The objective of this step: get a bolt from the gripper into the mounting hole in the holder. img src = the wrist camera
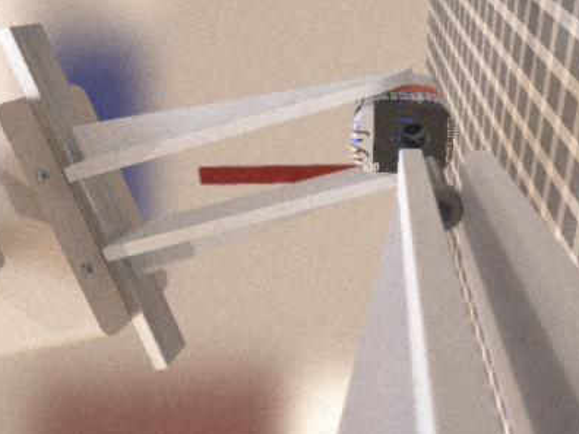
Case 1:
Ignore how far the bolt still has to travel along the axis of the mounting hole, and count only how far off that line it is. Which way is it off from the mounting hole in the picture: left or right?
Right
